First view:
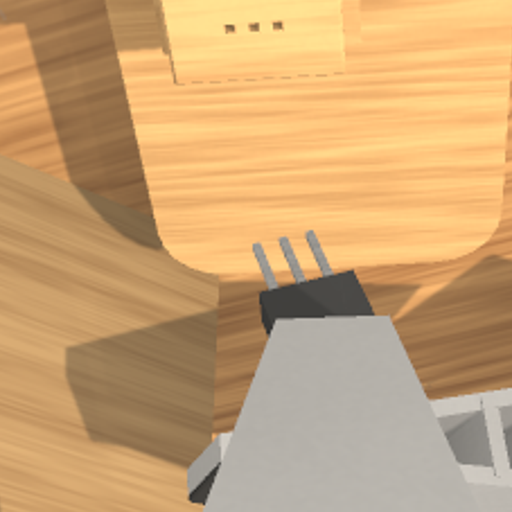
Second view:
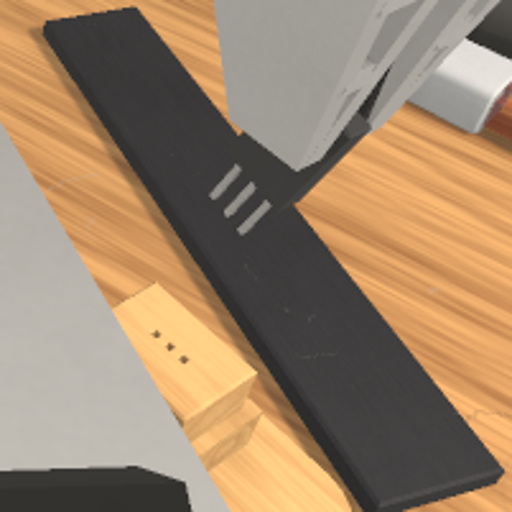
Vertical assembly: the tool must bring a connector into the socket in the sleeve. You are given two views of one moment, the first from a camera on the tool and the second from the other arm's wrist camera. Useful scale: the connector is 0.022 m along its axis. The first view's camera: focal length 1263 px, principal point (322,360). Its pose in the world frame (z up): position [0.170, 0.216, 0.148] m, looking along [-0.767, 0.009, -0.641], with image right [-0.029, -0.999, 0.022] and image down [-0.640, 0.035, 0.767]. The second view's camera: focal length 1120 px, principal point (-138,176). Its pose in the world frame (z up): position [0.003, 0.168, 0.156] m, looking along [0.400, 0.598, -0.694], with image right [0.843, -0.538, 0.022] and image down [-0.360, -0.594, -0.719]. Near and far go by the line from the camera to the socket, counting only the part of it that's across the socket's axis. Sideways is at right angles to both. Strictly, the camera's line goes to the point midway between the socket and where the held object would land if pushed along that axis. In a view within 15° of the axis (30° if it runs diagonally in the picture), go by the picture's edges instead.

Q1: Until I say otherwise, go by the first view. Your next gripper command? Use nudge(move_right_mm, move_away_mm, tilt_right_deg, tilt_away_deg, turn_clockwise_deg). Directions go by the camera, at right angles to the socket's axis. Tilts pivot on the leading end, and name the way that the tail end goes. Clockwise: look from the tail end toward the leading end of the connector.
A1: nudge(-3.1, -2.1, -16, 5, -2)
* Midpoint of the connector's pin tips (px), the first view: (282,239)
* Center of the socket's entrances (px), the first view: (253,28)
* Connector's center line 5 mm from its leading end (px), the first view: (298,274)
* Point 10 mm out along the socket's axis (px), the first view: (251,87)
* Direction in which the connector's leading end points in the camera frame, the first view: [-0.29, -0.69, 0.66]
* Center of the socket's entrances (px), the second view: (169,346)
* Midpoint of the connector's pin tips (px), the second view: (227,213)
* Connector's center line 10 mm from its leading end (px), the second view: (272,165)
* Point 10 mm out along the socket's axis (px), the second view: (186,298)
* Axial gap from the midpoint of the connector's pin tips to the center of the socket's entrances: 29.5 mm
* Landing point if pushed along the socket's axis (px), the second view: (172,368)
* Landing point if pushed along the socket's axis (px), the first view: (282,45)
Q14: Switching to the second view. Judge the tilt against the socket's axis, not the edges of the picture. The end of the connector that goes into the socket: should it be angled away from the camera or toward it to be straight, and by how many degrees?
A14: Toward the camera, 5.8°
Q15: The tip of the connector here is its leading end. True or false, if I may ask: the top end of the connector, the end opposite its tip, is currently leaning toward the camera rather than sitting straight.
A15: True
